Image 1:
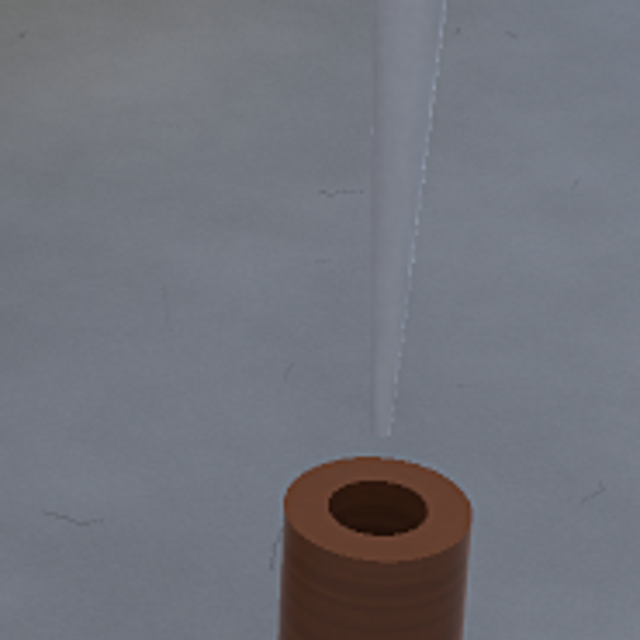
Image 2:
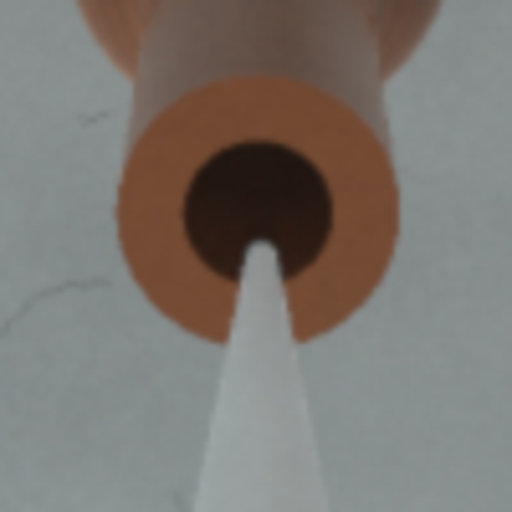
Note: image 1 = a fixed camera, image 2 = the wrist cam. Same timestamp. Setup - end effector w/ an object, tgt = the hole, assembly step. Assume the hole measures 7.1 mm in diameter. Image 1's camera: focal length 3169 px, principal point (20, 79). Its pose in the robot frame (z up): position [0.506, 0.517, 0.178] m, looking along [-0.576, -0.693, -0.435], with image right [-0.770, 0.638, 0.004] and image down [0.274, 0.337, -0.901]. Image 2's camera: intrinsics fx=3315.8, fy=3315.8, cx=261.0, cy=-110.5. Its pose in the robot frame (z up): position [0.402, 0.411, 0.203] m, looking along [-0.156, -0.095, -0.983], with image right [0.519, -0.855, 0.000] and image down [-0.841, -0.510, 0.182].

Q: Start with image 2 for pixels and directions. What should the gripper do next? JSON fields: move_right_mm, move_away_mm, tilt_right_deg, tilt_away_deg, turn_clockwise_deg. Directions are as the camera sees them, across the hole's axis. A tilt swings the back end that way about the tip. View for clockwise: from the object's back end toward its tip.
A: {"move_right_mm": -0.2, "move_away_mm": -0.2, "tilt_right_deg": 0, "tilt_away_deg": 0, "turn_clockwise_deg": 0}
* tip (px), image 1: (381, 431)
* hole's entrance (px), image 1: (377, 507)
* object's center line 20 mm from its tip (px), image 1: (397, 178)
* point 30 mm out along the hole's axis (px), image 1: (401, 129)
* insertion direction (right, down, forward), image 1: [0.00, 0.90, 0.43]
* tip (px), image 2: (261, 256)
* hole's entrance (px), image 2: (258, 213)
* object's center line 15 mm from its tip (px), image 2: (261, 363)
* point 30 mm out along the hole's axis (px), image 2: (257, 433)
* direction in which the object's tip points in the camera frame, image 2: [0.00, -0.18, 0.98]
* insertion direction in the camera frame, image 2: [0.00, -0.18, 0.98]
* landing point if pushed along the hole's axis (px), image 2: (261, 217)
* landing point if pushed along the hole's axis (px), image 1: (376, 506)
